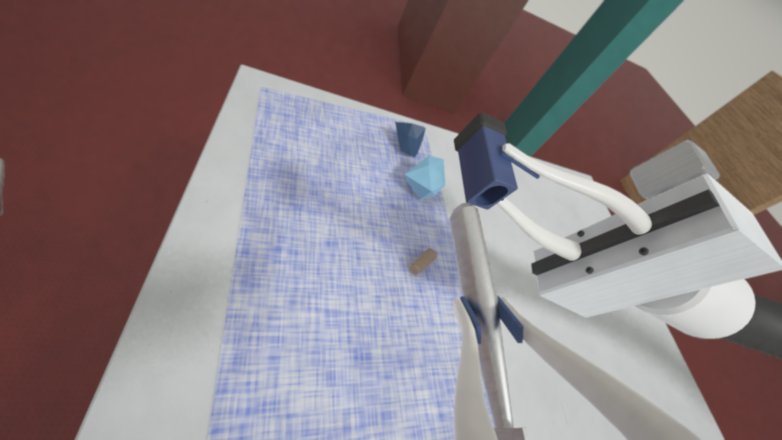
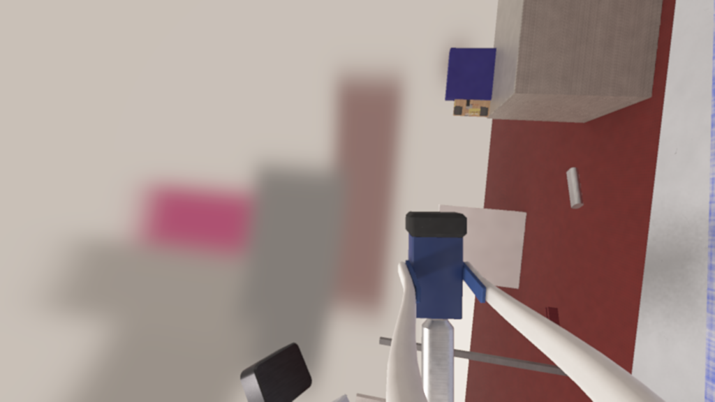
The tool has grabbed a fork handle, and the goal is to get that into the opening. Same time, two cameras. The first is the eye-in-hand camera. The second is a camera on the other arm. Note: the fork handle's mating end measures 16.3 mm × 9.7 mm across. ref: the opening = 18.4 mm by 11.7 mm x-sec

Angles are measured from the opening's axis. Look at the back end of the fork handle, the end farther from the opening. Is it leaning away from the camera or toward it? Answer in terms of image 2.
Toward it
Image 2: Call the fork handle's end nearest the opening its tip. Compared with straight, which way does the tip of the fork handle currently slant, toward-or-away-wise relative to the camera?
Away from the camera
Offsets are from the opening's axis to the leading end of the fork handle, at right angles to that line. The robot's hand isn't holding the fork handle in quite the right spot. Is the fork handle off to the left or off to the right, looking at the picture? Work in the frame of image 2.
It's off to the right.
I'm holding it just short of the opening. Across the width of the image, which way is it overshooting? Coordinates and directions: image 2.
To the right.
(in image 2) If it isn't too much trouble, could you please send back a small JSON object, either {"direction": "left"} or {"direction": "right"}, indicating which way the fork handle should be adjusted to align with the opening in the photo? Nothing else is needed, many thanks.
{"direction": "left"}
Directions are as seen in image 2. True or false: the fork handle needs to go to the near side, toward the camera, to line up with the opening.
True
